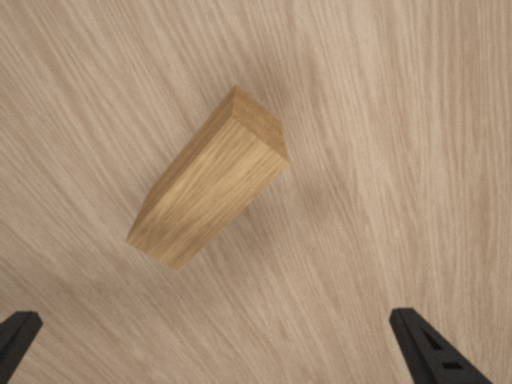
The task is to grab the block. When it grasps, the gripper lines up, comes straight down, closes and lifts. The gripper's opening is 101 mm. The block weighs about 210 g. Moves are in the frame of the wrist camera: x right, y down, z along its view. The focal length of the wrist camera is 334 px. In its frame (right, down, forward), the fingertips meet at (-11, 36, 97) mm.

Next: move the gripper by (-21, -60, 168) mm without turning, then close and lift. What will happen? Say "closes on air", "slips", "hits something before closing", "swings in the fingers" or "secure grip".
secure grip

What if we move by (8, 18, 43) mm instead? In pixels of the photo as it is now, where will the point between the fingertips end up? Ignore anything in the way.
(248, 321)

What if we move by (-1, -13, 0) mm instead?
(212, 269)
